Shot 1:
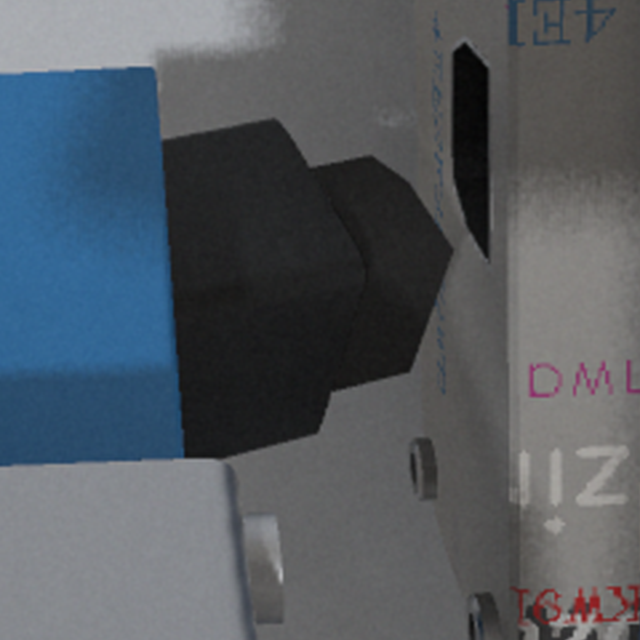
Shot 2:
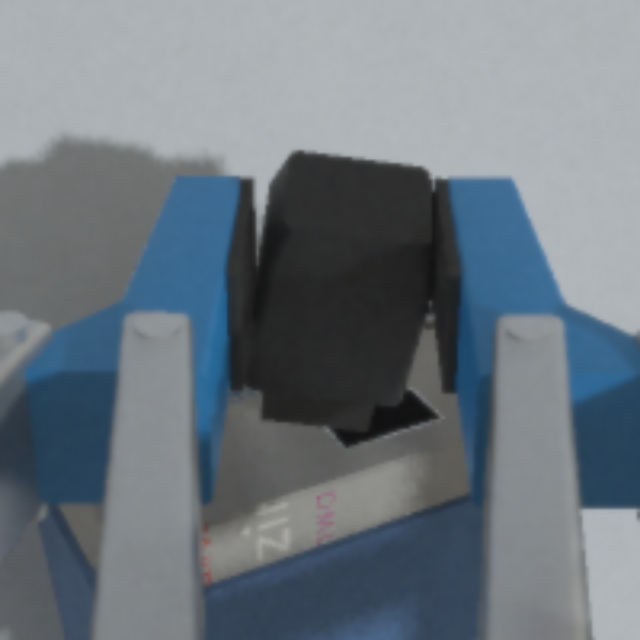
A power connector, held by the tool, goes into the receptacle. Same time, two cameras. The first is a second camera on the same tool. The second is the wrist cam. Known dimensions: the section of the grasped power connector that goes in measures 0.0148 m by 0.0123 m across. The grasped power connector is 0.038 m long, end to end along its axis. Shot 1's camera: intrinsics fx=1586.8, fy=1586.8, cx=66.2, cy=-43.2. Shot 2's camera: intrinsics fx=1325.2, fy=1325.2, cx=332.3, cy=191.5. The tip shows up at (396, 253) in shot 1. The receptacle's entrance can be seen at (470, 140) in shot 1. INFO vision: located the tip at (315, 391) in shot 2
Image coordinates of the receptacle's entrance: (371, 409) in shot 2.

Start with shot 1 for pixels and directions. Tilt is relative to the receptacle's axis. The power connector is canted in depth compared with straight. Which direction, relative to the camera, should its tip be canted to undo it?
Toward the camera
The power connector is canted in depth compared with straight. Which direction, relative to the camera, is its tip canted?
Away from the camera
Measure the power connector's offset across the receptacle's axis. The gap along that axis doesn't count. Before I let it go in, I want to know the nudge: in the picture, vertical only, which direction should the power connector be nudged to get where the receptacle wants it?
Up
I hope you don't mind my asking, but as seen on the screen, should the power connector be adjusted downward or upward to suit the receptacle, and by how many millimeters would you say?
Upward, 8.6 mm
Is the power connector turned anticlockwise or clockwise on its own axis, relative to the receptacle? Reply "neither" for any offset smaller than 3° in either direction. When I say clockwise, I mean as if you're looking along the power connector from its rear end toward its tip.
clockwise
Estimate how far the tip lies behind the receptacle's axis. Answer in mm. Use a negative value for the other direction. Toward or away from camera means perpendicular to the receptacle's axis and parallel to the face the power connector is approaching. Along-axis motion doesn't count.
3.2
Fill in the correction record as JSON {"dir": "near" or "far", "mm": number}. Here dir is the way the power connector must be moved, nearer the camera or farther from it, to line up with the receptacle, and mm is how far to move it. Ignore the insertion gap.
{"dir": "near", "mm": 3.2}
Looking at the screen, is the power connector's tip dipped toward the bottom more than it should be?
No
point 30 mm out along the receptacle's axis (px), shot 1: (90, 159)
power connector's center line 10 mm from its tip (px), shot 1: (284, 279)
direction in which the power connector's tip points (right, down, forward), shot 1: [0.94, -0.15, 0.30]
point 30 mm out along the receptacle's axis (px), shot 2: (374, 224)
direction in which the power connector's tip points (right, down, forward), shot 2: [-0.15, 0.71, 0.68]
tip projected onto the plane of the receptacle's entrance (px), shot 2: (315, 426)
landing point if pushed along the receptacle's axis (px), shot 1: (471, 250)
